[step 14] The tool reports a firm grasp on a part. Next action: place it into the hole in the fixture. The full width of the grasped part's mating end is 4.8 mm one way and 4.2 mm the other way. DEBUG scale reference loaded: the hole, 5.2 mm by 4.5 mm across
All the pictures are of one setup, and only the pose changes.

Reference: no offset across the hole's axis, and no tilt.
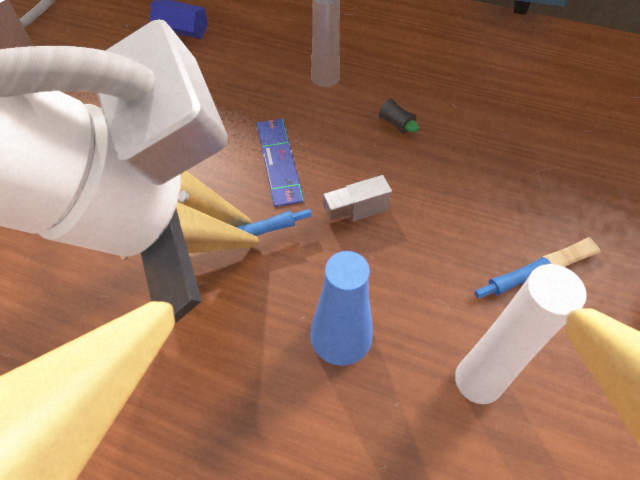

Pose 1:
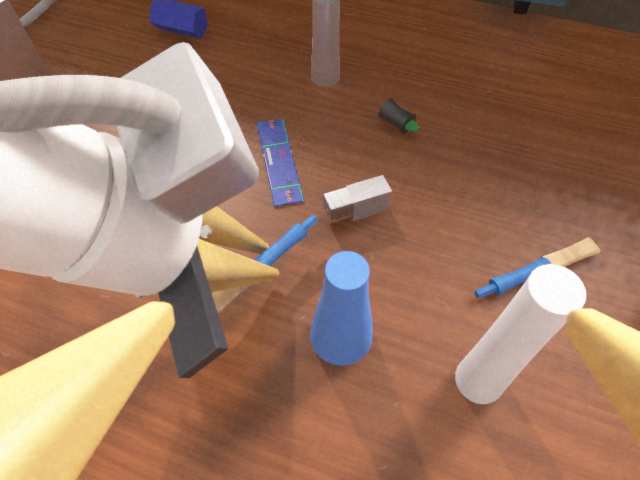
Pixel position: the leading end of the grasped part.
(314, 218)
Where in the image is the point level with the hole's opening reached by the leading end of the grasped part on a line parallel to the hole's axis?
(331, 212)

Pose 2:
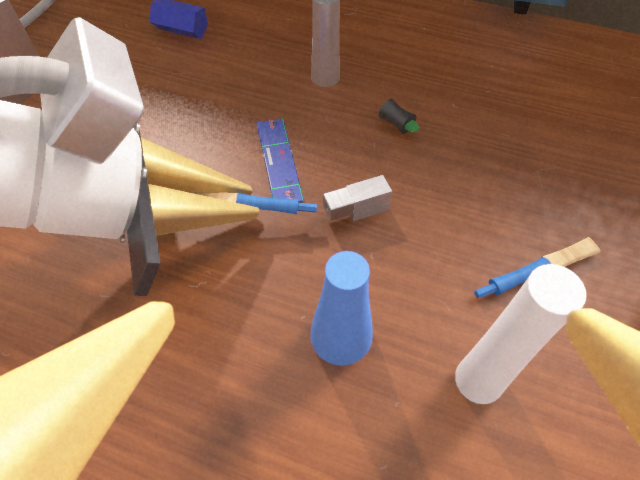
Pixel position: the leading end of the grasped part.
(316, 208)
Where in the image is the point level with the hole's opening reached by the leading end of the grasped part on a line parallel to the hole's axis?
(325, 205)

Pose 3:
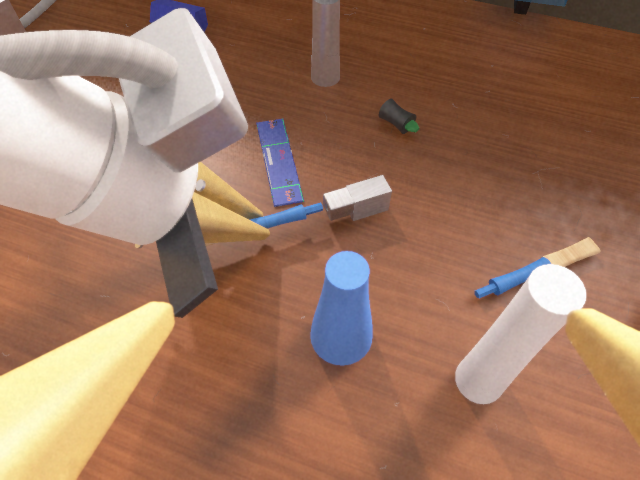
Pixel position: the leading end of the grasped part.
(321, 206)
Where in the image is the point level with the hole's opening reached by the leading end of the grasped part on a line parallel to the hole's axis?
(326, 205)

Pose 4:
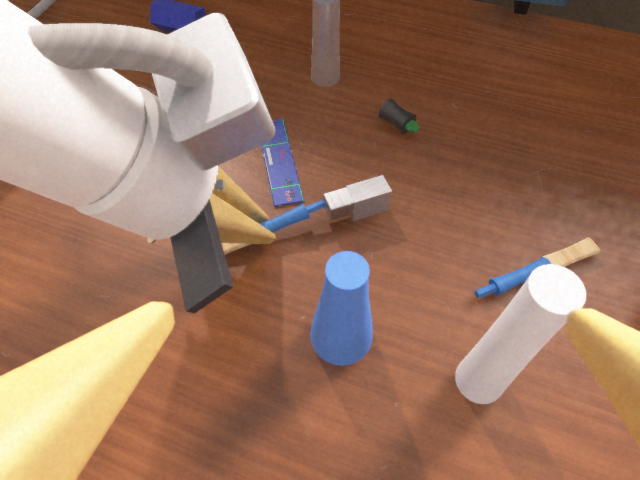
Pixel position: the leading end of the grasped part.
(323, 203)
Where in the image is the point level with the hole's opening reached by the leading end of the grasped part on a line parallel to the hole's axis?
(324, 203)

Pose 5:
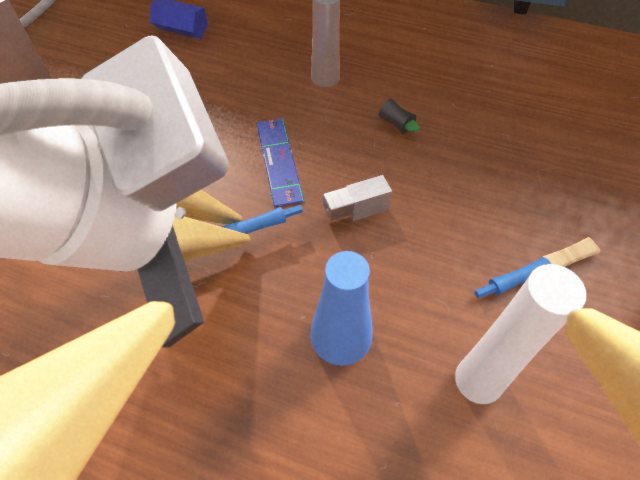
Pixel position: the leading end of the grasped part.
(301, 208)
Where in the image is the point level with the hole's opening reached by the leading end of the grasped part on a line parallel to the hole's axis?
(324, 201)
